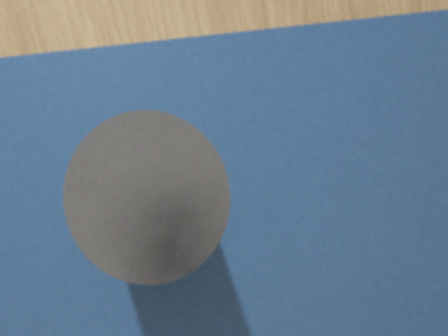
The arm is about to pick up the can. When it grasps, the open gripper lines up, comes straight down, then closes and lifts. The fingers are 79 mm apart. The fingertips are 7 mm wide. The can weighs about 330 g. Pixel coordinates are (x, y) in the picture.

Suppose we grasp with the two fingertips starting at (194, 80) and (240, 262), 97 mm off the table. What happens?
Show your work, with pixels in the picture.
Way in: clear.
The fingers overlap it by 25 mm from their tips.
They only catch its edge, so the first finger pushes it aside.
Answer: A finger catches its edge, and pushes it aside.
